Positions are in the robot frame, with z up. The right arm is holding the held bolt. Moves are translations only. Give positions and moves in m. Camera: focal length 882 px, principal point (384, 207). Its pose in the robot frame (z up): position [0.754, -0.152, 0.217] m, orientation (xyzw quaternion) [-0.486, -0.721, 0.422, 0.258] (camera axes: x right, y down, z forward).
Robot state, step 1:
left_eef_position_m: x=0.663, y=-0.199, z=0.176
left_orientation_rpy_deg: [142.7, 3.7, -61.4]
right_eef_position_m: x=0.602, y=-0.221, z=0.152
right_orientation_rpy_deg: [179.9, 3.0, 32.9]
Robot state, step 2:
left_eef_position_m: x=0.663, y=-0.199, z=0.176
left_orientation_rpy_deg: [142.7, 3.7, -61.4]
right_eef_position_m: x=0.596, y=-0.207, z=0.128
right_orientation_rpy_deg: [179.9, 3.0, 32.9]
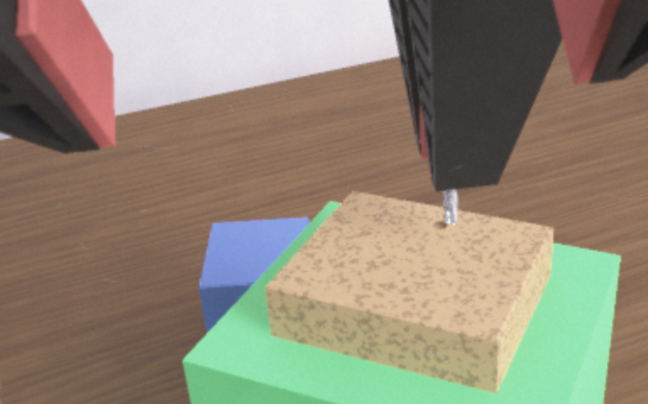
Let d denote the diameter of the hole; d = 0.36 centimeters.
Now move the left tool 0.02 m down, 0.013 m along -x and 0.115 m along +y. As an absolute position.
x=0.650, y=-0.084, z=0.156

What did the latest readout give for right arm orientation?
[179.9, 3.0, 32.9]
